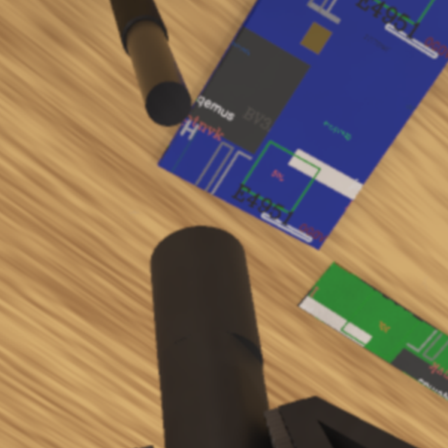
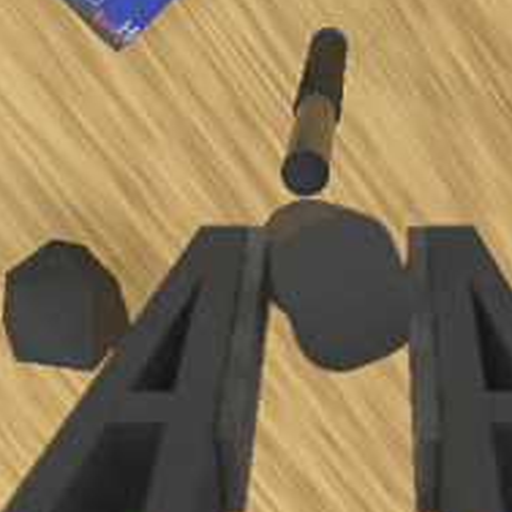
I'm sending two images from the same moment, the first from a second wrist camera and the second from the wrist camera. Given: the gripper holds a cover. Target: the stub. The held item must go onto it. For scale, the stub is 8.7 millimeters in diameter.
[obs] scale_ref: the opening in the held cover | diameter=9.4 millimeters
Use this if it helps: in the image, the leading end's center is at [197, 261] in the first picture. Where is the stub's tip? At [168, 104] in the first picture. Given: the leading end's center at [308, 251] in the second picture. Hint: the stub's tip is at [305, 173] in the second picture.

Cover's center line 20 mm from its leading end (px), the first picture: [210, 363]
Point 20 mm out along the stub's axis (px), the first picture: [181, 139]
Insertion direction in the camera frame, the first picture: [-0.10, -0.45, 0.89]
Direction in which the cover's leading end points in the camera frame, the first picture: [-0.06, -0.69, 0.72]
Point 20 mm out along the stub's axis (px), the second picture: [298, 207]
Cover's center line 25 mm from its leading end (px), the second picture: [323, 267]
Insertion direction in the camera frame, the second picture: [0.00, -0.26, 0.97]
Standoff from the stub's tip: 55.5 mm
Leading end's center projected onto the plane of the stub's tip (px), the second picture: [324, 144]
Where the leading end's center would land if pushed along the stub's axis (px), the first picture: [158, 135]

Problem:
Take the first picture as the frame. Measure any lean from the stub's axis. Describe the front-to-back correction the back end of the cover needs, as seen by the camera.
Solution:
Leaning toward the camera

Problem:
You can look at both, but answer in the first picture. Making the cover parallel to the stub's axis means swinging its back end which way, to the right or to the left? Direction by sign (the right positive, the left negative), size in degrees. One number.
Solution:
+7

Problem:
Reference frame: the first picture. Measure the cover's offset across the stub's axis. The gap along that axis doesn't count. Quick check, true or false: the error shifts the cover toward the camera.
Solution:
False

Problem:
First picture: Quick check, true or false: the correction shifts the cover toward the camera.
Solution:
True

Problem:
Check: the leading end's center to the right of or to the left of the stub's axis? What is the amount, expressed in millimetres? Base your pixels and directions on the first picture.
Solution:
Left, 3.6 mm

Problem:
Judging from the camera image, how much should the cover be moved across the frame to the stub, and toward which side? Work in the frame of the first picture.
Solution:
3.6 mm toward the right
